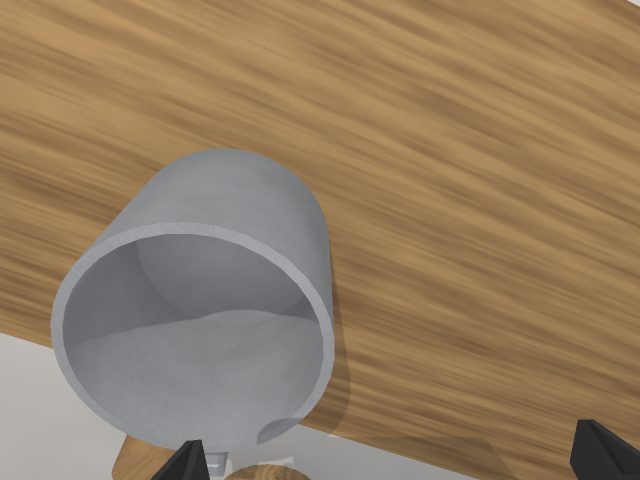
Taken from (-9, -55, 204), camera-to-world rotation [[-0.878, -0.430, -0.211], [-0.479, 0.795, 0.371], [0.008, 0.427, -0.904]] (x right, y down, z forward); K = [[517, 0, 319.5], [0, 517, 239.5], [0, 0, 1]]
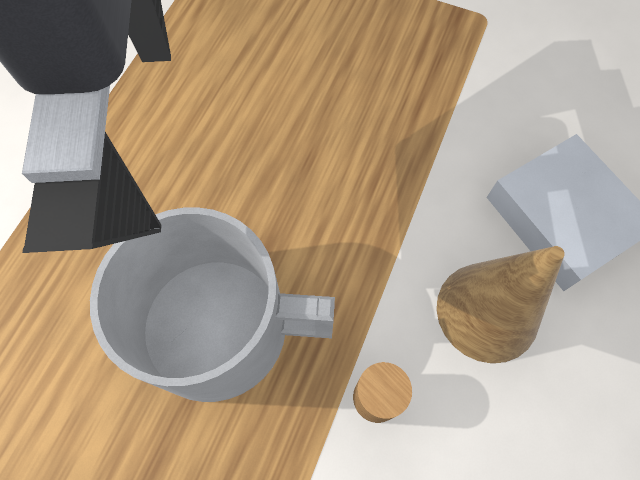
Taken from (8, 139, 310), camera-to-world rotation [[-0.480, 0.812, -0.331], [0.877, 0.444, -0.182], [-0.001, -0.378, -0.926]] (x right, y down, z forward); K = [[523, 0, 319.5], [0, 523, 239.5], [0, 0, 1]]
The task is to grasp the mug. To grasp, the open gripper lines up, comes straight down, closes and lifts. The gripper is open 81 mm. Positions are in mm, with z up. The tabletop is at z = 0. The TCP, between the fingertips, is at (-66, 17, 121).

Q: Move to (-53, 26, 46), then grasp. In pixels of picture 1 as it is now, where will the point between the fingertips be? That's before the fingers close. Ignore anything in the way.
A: (316, 286)

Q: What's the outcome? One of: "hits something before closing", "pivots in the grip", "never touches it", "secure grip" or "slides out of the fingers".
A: secure grip
